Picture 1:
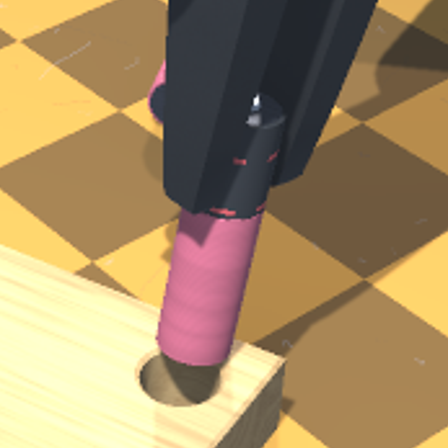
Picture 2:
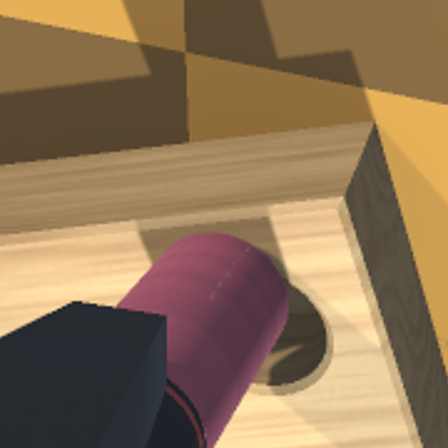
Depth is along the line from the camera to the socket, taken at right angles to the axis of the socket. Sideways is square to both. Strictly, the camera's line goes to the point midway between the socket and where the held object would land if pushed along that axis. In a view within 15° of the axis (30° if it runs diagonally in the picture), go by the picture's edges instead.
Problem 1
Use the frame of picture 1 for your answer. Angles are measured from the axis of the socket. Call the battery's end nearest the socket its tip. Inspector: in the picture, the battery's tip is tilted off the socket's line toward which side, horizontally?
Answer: Left

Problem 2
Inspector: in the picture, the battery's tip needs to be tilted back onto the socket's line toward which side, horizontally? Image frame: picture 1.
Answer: Right

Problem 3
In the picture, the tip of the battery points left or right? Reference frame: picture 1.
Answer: left

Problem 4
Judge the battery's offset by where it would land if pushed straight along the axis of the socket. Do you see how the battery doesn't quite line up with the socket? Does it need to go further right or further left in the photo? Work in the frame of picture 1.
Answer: It needs to go further left.

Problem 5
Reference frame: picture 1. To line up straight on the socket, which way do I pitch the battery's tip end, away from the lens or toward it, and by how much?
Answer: Away from the lens, 7°

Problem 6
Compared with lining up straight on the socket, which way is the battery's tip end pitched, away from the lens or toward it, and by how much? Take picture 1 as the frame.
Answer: Toward the lens, 7°

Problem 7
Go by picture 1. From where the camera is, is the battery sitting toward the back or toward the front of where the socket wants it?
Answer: back

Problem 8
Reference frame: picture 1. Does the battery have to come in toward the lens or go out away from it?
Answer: in

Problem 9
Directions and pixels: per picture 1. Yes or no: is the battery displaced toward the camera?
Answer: No
